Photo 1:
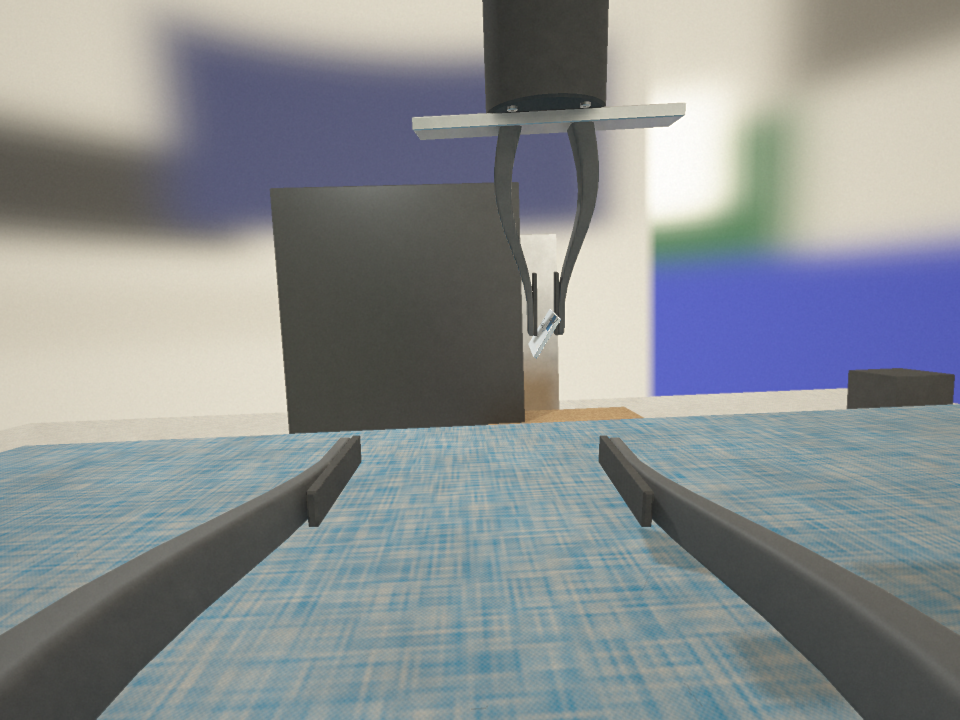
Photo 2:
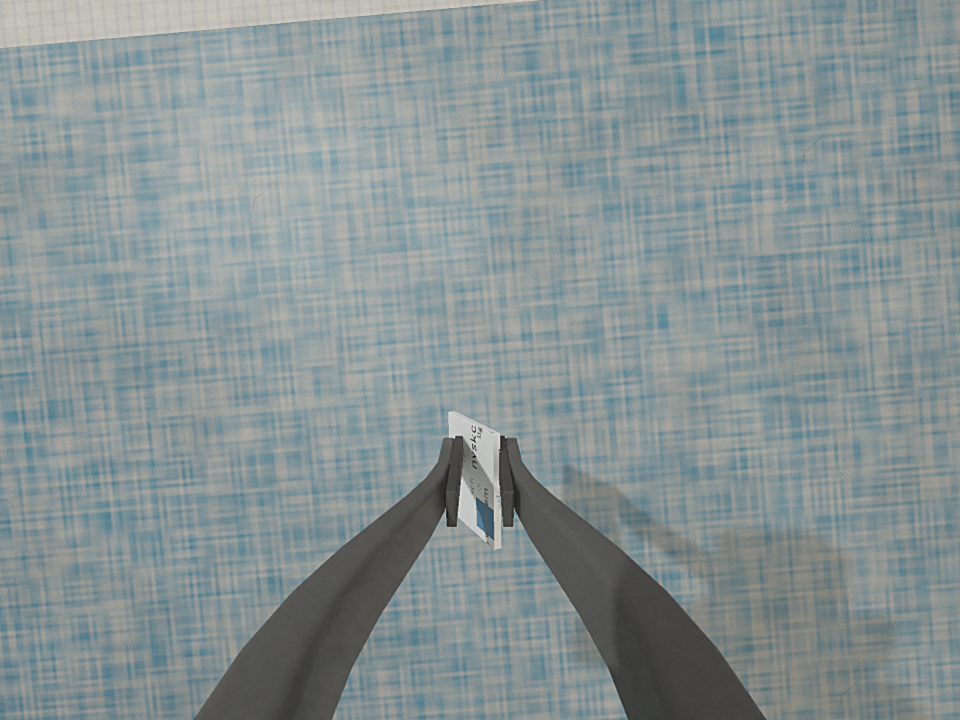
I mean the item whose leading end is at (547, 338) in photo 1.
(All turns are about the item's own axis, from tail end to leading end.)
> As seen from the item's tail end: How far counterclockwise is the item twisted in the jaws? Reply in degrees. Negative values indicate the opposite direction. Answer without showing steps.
+31.7
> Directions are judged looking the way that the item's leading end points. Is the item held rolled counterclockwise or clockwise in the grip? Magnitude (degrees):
counterclockwise, 31.7°
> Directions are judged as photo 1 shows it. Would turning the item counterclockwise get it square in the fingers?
yes
